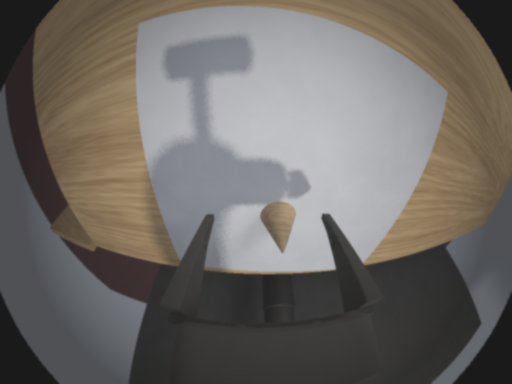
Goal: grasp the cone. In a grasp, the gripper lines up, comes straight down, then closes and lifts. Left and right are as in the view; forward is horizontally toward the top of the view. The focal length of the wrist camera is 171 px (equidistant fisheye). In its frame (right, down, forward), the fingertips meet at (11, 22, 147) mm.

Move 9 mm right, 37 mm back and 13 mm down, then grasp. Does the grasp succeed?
Yes.

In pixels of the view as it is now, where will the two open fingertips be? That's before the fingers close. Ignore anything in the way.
(229, 233) and (317, 232)

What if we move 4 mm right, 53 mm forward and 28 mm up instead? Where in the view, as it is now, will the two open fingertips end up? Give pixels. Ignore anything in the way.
(197, 182) and (357, 183)

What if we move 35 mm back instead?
(219, 241) and (313, 240)
